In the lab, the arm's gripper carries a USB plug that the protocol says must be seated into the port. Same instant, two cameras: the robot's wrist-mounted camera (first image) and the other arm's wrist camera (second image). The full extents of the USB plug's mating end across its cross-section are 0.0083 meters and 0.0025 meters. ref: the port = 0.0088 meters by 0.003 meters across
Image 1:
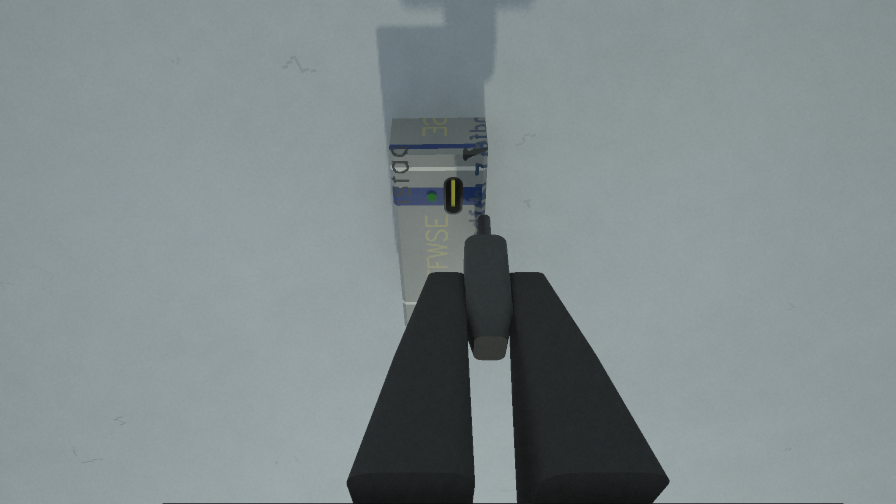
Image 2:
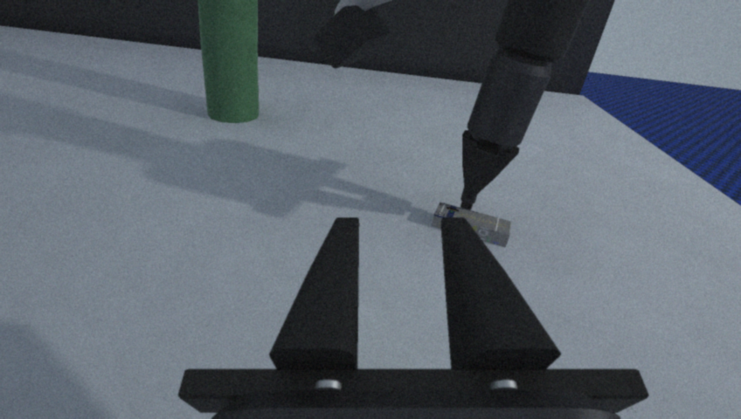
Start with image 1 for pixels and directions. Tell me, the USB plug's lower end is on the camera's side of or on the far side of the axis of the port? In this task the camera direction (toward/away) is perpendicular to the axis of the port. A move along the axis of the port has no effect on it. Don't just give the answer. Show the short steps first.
Image 1: tip at [483, 228], port at [453, 196]
Image 2: tip at [465, 208], port at [452, 209]
Let g be the gap along the axis, d the offset away from image 1's camera, and s the offset to the right in image 1
s ≈ 5.8 mm
In image 1 it looks 6.8 mm out along the axis: 0.63 g + 0.77 d - 0.03 s = 6.8
In image 2 it looks 2.9 mm out along the axis: 0.87 g - 0.01 d + 0.49 s = 2.9
Solving: g = 0.2 mm, d = 8.9 mm
=> far side

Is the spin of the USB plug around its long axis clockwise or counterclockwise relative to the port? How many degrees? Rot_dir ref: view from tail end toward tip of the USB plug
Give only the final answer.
1 degree clockwise

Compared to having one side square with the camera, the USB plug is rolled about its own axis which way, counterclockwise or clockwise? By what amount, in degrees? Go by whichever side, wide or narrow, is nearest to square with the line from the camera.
5 degrees clockwise

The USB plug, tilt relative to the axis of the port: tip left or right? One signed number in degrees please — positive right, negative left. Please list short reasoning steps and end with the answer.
Tip at [483, 228]
30 mm back along its center line: [489, 345]
If it were straight, that would be at [491, 343]
The difference has a component of 1.7 px left
At about 5.72 px/mm, that's 1.7 / 5.72 = 0.3 mm
Its tail end leans asin(0.3 / 30) = 1° that way, so its tip points right
=> +1

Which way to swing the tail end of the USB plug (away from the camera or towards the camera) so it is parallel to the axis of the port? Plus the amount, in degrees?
1 degree towards

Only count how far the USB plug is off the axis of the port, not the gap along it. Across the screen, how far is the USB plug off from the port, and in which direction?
5.8 mm to the right

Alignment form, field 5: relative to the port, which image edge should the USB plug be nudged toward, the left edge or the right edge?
Left edge
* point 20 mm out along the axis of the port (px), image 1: [454, 268]
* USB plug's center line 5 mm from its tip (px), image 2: [467, 202]
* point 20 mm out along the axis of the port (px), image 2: [458, 185]
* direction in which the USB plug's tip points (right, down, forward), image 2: [-0.12, 0.84, 0.53]
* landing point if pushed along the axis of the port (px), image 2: [465, 208]
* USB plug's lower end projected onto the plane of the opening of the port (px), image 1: [483, 227]

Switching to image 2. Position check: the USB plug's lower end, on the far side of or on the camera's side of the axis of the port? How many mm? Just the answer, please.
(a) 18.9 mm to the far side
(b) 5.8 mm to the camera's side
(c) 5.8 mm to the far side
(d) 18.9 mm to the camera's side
c

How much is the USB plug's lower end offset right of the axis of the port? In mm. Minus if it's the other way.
+8.9

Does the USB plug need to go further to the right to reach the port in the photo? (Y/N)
N
